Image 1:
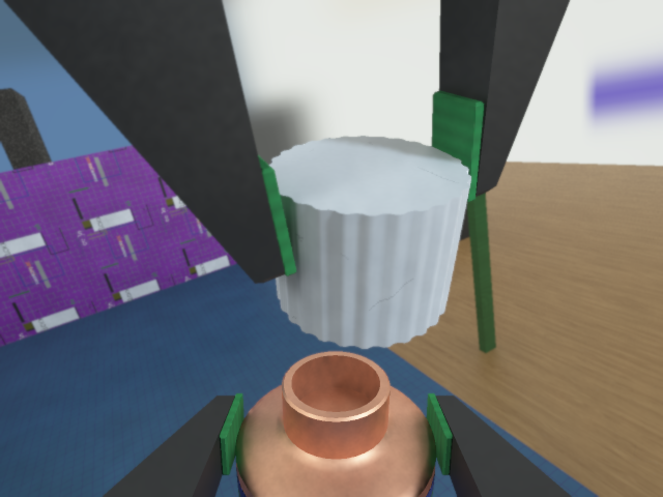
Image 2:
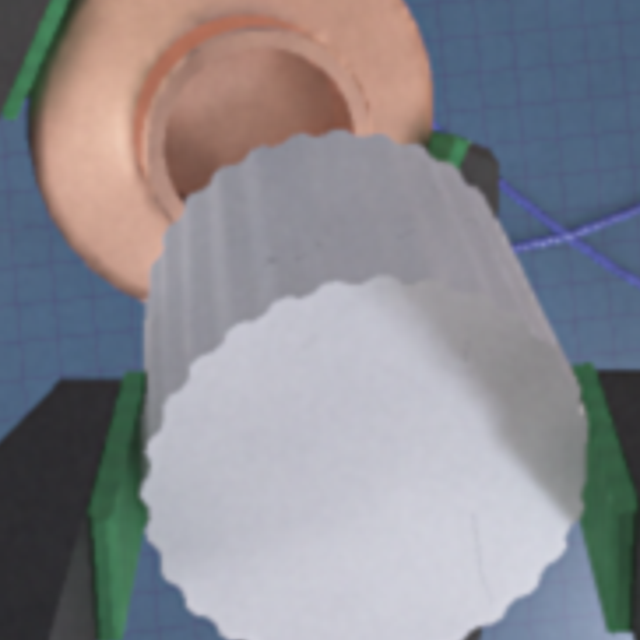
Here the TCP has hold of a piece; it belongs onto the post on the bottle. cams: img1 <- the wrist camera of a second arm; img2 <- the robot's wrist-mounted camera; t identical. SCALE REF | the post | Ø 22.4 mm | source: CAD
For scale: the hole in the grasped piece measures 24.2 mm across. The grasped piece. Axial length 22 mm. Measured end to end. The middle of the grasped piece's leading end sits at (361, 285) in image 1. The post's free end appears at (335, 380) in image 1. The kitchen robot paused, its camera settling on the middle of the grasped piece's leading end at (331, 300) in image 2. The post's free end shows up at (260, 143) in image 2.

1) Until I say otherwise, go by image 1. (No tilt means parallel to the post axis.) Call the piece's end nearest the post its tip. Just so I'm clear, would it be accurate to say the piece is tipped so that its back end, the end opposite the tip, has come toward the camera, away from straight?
Yes
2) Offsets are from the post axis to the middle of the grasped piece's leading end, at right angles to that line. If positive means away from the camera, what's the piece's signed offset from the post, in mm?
-6.1 mm
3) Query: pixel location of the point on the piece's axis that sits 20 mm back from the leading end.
(366, 178)
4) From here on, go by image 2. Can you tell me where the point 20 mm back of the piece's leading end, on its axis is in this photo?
(368, 464)
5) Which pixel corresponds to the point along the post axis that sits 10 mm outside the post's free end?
(280, 166)
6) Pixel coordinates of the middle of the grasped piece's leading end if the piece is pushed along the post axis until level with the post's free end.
(274, 220)
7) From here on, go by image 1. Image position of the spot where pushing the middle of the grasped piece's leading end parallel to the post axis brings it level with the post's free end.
(358, 401)
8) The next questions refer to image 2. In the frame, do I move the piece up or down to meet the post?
up
